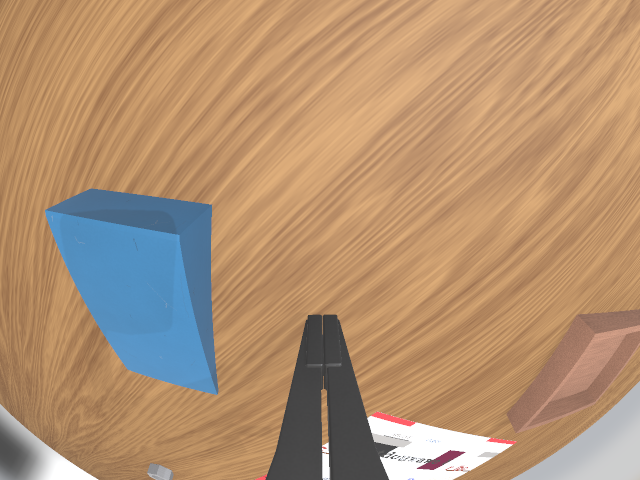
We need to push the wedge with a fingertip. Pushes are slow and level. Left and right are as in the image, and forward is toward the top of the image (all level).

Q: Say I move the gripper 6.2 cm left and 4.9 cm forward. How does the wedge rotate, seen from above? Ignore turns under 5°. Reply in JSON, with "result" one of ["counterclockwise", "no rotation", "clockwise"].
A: {"result": "counterclockwise"}

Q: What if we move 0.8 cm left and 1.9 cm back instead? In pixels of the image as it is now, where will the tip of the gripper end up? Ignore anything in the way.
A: (303, 360)

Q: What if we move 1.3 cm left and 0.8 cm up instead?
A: (287, 342)
